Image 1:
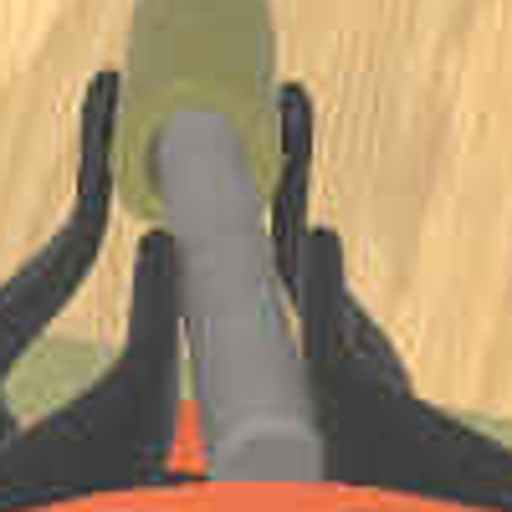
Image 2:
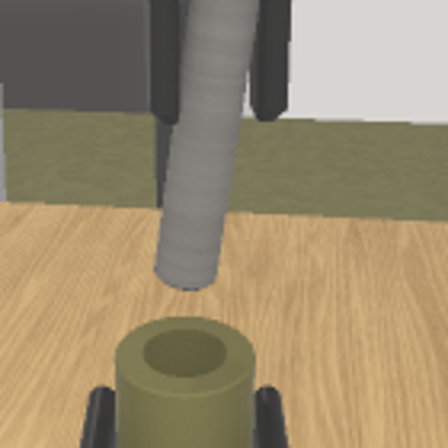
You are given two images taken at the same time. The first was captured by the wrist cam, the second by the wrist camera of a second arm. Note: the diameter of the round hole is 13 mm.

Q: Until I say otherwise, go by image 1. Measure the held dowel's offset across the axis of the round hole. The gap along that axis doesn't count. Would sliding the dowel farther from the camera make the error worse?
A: No
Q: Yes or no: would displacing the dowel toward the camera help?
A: No
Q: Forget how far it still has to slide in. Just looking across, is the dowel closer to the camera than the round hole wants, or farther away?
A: closer
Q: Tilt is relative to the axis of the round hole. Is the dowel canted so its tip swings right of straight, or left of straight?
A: Left
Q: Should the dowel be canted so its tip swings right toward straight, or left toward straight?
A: Right
